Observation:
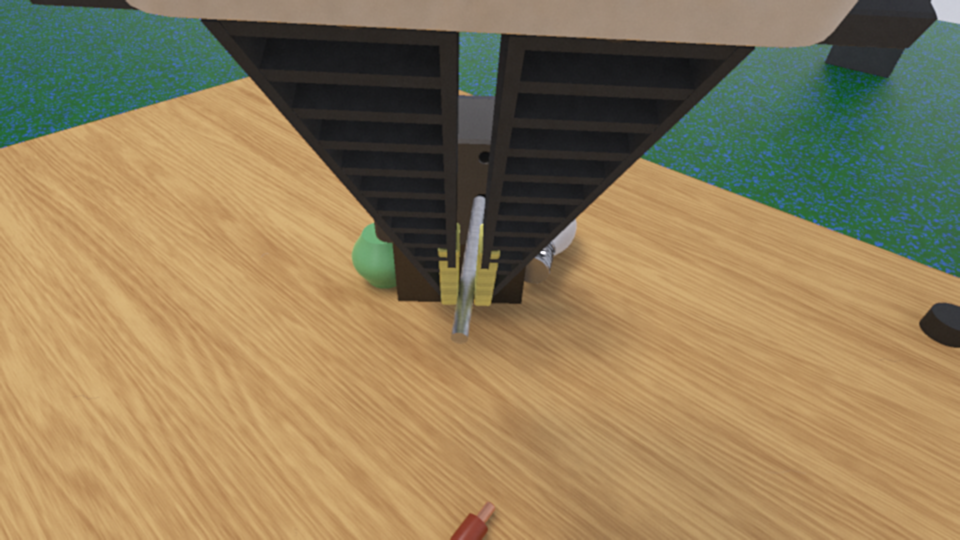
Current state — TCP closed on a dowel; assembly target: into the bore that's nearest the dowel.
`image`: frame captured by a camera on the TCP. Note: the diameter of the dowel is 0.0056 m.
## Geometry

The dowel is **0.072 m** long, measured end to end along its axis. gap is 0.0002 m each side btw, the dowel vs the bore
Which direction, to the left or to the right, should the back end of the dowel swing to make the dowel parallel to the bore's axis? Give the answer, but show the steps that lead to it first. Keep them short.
Tip at (479, 201)
50 mm back along its center line: (466, 288)
If it were straight, that would be at (480, 282)
The difference has a component of 13.8 px to the left
At about 2.89 px/mm, that's 13.8 / 2.89 = 4.8 mm
Its back end leans asin(4.8 / 50) = 6° that way, so its tip points to the right
So: Right

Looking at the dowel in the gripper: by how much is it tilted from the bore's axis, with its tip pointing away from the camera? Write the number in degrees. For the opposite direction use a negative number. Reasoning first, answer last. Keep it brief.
Tip at (479, 201)
50 mm back along its center line: (466, 288)
If it were straight, that would be at (480, 282)
The difference has a component of 6.4 px further from the camera
At about 2.12 px/mm, that's 6.4 / 2.12 = 3.0 mm
Its back end leans asin(3.0 / 50) = 3° that way, so its tip points nearer to the camera
So: -3

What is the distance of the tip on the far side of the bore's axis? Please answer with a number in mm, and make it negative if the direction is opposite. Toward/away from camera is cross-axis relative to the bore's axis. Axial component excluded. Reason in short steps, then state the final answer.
Tip at (479, 201), bore at (485, 157)
Gap along the axis ≈ 34.5 mm
Pushed straight in, it lands at (479, 160)
Its miss has a component of 3.2 px further from the camera
Scale that way ≈ 1.92 px/mm
Offset = 3.2 / 1.92 = 1.7 mm
So: +1.7
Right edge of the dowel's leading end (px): (486, 202)
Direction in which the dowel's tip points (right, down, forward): [0.09, -0.70, 0.71]
